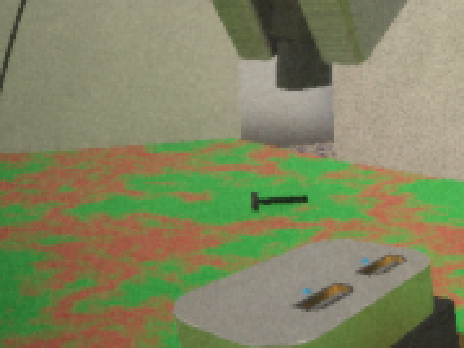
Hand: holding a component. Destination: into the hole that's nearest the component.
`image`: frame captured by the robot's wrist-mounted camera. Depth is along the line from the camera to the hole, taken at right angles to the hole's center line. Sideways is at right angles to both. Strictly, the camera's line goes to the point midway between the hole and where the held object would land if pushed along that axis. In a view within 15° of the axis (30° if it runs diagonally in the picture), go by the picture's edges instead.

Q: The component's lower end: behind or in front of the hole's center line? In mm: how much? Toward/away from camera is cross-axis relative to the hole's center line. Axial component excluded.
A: 0.7 mm in front
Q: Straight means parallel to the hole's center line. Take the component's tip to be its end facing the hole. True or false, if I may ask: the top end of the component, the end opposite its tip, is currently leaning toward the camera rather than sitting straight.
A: True
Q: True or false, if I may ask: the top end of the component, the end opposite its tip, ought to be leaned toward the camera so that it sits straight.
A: False
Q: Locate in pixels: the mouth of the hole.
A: (326, 297)
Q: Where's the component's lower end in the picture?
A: (307, 86)
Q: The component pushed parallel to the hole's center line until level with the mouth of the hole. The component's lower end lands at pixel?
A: (324, 298)
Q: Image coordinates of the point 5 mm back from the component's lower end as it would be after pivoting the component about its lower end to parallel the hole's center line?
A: (307, 59)
